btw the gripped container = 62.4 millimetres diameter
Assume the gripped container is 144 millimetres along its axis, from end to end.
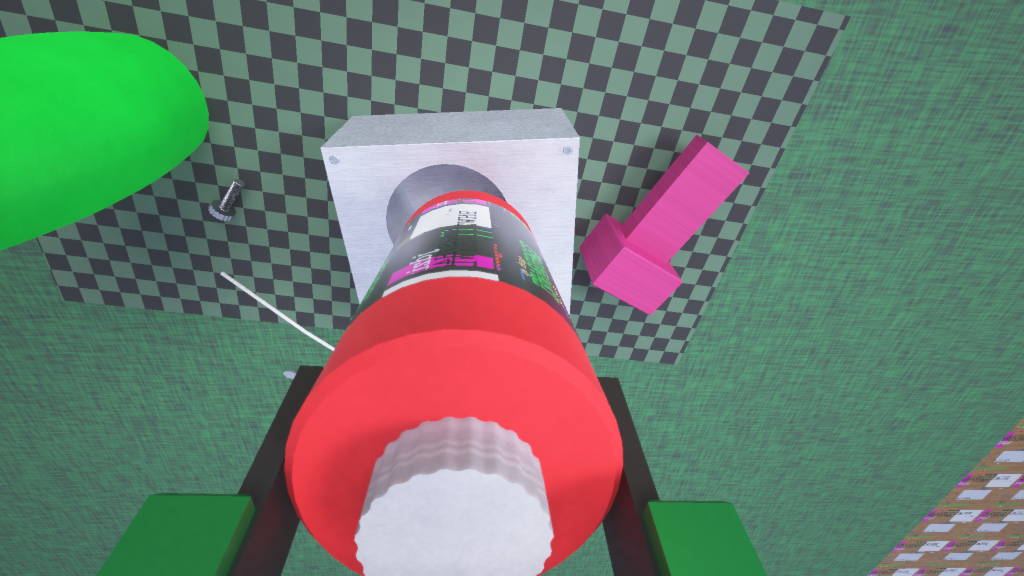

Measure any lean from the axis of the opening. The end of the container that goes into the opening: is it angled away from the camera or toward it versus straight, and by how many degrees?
Away from the camera, 12°
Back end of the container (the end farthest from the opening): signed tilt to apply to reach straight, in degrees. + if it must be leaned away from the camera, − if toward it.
12°
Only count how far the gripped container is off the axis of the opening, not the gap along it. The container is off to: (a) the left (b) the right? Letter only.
b
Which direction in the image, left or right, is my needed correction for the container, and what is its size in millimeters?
Left, 10.6 mm
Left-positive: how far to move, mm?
10.6 mm
